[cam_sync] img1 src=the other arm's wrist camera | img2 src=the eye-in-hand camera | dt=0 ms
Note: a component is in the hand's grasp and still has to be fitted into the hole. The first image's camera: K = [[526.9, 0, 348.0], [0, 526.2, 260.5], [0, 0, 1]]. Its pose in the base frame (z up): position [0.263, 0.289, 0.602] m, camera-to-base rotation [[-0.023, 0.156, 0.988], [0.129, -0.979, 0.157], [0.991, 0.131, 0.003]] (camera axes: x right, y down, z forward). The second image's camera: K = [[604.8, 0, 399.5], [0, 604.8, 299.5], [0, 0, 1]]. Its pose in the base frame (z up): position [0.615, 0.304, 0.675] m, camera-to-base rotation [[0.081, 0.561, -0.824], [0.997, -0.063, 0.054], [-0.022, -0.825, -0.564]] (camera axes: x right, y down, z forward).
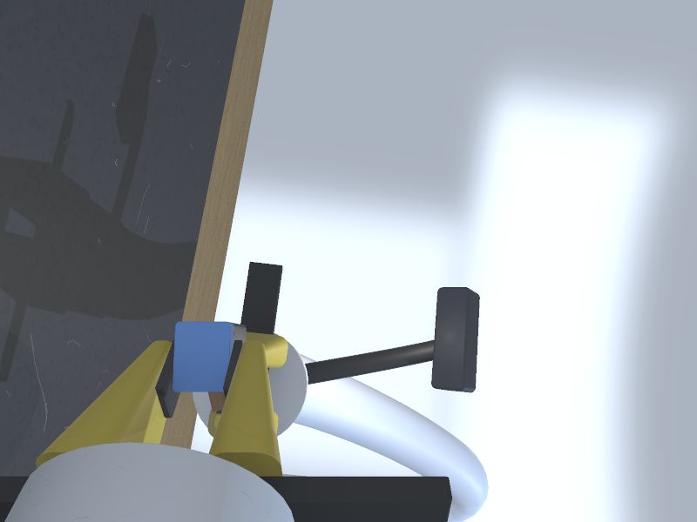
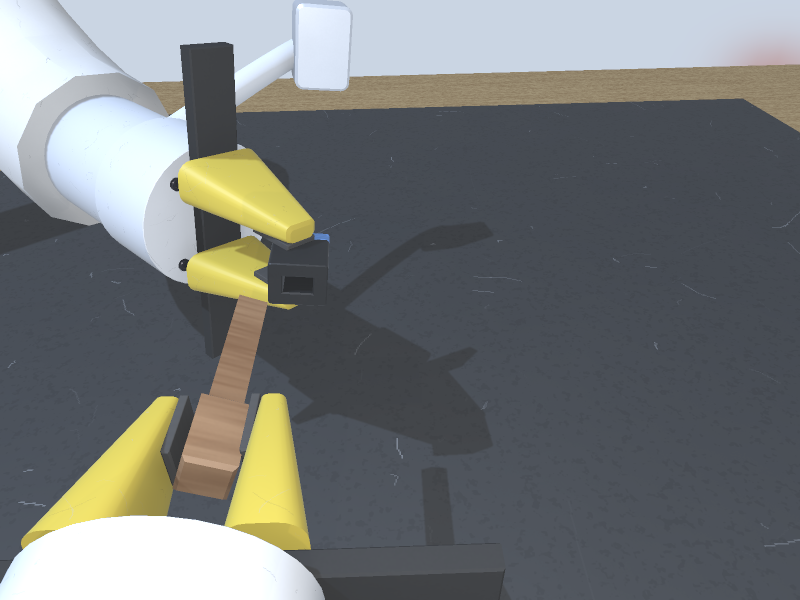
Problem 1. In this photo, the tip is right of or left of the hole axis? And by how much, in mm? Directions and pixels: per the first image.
2.9 mm left

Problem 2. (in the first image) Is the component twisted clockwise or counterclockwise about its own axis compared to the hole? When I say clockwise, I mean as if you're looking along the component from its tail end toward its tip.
Clockwise

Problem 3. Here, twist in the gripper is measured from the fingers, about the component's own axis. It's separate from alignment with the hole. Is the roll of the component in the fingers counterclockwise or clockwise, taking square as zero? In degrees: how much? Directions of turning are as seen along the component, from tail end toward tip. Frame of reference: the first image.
21.7° clockwise

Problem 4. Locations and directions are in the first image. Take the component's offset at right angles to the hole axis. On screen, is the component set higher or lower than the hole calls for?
lower

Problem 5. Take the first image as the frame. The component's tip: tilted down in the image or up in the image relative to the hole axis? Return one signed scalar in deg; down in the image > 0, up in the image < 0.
-2.1
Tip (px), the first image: (217, 396)
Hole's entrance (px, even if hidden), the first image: (221, 355)
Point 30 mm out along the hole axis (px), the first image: (239, 353)
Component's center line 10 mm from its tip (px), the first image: (222, 394)
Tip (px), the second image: (251, 304)
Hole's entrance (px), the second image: (297, 285)
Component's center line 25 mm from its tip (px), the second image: (238, 355)
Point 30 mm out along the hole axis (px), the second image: (291, 338)
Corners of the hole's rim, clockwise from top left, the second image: (282, 276), (313, 278), (312, 294), (282, 292)
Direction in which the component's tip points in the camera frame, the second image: [-0.04, -0.59, 0.81]
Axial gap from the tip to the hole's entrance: 8.6 mm
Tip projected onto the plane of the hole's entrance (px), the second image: (254, 290)
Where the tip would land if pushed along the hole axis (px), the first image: (210, 399)

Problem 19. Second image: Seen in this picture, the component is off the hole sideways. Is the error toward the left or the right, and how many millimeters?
Toward the left, 13.6 mm

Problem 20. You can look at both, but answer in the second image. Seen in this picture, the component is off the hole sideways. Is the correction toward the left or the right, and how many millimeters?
Toward the right, 13.6 mm
